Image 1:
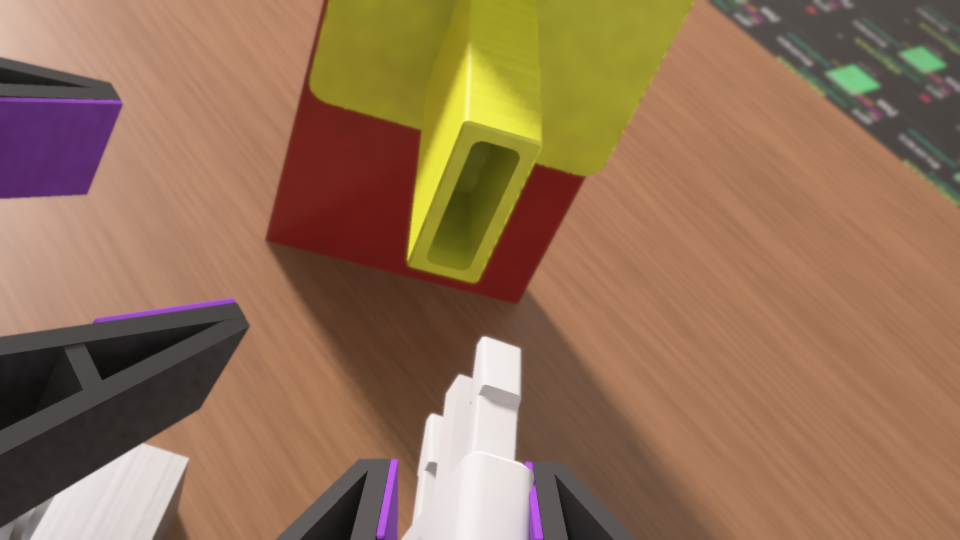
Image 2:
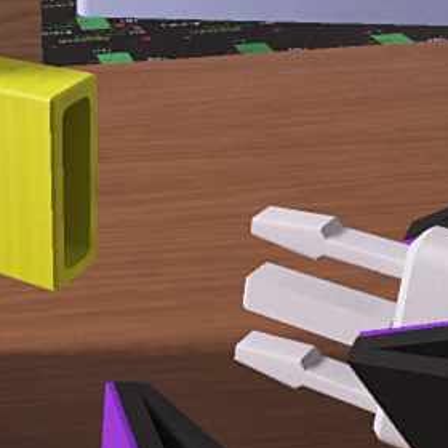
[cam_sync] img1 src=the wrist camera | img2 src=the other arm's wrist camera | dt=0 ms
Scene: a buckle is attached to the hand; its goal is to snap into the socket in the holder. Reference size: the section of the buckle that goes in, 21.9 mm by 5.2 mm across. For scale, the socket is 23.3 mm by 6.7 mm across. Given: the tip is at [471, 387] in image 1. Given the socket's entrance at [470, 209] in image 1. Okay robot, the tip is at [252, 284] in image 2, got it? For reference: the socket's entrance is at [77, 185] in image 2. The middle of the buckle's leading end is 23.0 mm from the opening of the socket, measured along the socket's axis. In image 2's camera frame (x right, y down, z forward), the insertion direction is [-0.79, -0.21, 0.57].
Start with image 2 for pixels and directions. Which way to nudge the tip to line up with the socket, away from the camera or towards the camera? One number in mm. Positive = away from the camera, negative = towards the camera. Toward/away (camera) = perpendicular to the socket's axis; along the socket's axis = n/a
-8
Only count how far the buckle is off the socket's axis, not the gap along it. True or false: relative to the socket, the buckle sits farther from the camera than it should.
True
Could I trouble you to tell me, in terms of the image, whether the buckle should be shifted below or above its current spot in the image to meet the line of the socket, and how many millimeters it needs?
Above, 6 mm
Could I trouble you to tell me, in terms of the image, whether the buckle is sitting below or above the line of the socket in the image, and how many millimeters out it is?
Below, 6 mm
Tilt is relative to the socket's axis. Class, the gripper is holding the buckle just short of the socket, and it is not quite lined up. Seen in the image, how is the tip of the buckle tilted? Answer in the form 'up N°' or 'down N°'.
up 2°
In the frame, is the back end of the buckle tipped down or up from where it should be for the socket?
down
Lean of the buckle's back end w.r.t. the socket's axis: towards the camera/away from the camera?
Towards
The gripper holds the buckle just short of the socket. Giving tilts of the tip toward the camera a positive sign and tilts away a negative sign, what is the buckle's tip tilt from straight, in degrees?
-2°
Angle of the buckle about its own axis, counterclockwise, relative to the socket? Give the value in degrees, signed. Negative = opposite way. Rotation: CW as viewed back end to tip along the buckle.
-4
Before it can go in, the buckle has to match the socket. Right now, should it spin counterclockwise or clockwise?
counterclockwise
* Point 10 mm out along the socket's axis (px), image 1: [468, 259]
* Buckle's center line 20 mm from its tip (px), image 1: [457, 525]
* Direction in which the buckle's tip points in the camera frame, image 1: [0.07, -0.70, 0.71]
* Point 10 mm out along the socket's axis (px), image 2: [145, 202]
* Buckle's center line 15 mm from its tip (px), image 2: [373, 324]
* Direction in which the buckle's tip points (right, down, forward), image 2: [-0.76, -0.25, 0.60]
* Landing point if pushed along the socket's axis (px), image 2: [92, 238]
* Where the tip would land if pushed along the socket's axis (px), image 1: [475, 264]
